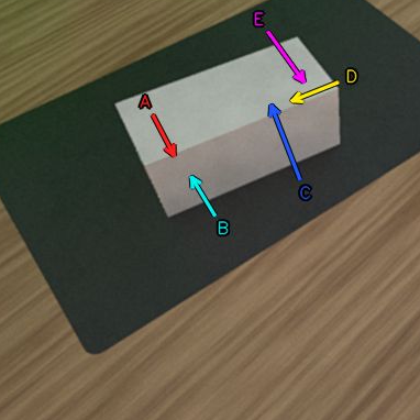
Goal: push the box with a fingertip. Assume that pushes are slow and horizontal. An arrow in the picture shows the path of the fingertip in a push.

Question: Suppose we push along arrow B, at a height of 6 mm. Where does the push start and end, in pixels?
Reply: From [214, 215] to [191, 177]

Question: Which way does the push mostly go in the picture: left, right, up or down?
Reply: up

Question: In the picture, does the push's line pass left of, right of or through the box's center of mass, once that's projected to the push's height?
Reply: Left of it

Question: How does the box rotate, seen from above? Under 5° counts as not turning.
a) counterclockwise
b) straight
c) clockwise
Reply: c
